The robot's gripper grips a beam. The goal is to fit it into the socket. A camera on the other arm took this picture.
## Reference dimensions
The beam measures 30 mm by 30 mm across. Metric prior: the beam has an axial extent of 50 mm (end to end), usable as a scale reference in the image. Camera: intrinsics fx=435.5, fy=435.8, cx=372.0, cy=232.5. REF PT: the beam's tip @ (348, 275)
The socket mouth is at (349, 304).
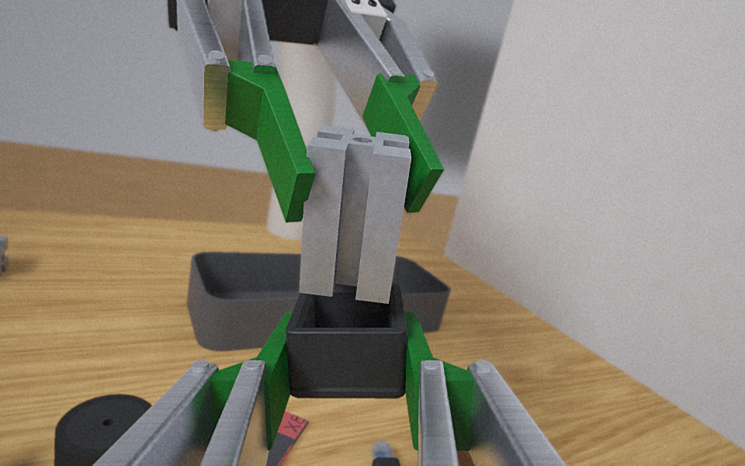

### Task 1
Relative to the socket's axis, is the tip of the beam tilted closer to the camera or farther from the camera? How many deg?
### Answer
9° farther
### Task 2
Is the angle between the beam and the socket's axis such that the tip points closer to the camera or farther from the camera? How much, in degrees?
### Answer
9° farther
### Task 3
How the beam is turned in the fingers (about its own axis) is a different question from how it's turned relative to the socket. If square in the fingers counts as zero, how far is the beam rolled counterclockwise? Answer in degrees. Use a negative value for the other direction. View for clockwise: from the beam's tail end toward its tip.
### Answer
-28
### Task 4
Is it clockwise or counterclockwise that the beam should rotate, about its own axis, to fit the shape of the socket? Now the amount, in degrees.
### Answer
2° counterclockwise
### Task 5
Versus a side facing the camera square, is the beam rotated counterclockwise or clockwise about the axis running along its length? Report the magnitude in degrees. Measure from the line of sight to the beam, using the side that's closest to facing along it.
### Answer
2° clockwise
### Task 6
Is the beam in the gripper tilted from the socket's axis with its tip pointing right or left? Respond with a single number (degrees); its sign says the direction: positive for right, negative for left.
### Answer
-6
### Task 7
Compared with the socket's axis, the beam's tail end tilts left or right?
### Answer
Right
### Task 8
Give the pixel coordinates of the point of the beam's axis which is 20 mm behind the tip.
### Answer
(353, 225)
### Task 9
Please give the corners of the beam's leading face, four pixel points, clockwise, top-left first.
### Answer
(314, 251), (389, 260), (388, 303), (299, 292)
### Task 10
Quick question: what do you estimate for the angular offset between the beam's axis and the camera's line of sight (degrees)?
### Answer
59
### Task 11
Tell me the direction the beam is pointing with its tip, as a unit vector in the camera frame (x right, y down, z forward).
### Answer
[-0.12, 0.90, 0.42]
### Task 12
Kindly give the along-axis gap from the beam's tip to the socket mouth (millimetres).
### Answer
12
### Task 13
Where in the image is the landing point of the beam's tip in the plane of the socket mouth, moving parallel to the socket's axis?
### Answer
(348, 304)
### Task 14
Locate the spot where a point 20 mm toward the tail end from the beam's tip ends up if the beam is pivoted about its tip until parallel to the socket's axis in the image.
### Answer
(347, 222)
